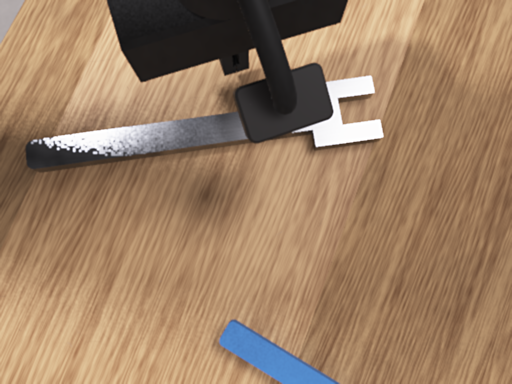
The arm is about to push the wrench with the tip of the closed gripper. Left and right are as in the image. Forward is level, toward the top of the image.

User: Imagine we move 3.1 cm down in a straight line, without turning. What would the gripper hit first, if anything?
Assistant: The table
